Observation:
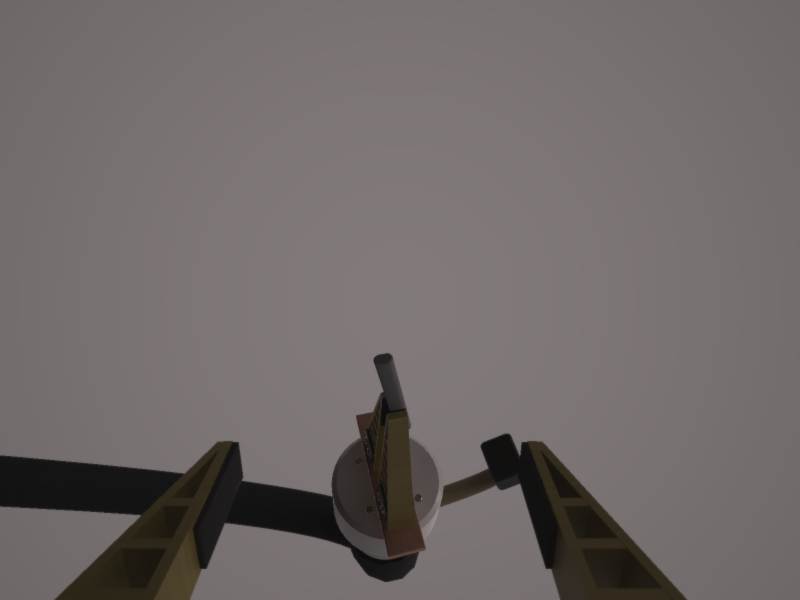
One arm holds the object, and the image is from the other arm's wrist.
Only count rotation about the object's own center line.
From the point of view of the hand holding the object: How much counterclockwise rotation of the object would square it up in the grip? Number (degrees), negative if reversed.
-8
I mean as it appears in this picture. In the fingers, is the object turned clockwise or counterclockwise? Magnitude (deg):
clockwise, 8°
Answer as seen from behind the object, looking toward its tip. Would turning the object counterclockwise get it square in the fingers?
no
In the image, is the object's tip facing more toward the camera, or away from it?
toward
